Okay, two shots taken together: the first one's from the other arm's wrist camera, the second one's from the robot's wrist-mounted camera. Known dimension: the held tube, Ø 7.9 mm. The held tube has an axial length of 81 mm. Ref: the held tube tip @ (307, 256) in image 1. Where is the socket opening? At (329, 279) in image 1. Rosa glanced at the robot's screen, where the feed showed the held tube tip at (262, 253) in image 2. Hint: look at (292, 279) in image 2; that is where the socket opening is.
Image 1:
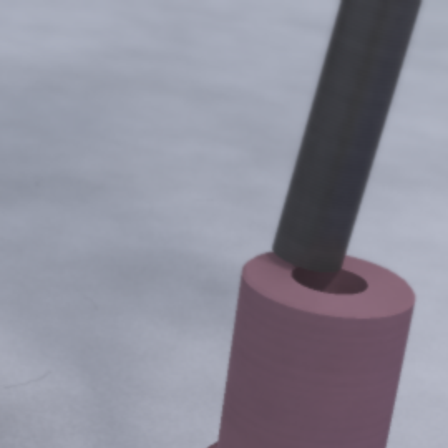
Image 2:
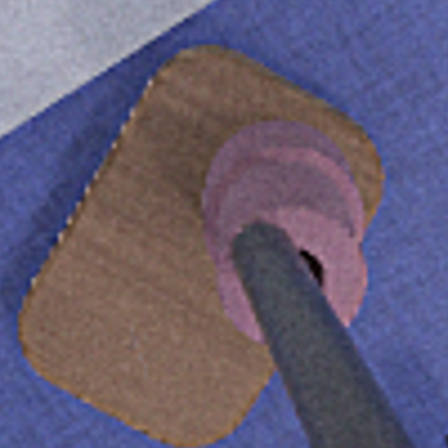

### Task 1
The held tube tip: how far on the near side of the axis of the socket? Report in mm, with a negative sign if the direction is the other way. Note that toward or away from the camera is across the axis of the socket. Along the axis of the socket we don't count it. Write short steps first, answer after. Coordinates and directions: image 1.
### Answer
Image 1: tip at (307, 256), socket at (329, 279)
Image 2: tip at (262, 253), socket at (292, 279)
Let g be the gap along the axis, d the offset away from image 1's camera, and s the offset to the right in image 1
s ≈ -2.8 mm
In image 1 it looks 2.0 mm out along the axis: 0.94 g + 0.34 d = 2.0
In image 2 it looks -3.6 mm out along the axis: 0.32 g - 0.94 d - 0.08 s = -3.6
Solving: g = 0.6 mm, d = 4.3 mm
=> -4.3
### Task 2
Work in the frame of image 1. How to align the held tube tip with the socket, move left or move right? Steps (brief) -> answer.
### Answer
Tip at (307, 256), socket at (329, 279)
Gap along the axis ≈ 0.6 mm
Pushed straight in, it lands at (306, 261)
Its miss has a component of 25.9 px left
Scale that way ≈ 9.39 px/mm
Offset = 25.9 / 9.39 = 2.8 mm
=> right
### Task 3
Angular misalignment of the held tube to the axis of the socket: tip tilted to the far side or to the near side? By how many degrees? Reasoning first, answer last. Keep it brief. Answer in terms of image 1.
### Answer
If it were straight, the held tube would be seen about 71° from end-on
It's seen about 71° from end-on
Its tail end leans 71 - 71 = 0°
=> 0°
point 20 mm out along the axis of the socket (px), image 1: (361, 91)
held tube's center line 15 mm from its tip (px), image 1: (345, 123)
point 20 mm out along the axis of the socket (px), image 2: (300, 337)
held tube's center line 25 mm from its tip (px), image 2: (295, 318)
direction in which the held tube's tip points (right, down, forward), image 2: [-0.11, -0.22, 0.97]
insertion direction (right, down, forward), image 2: [0.00, -0.25, 0.97]
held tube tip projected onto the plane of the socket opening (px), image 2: (262, 252)
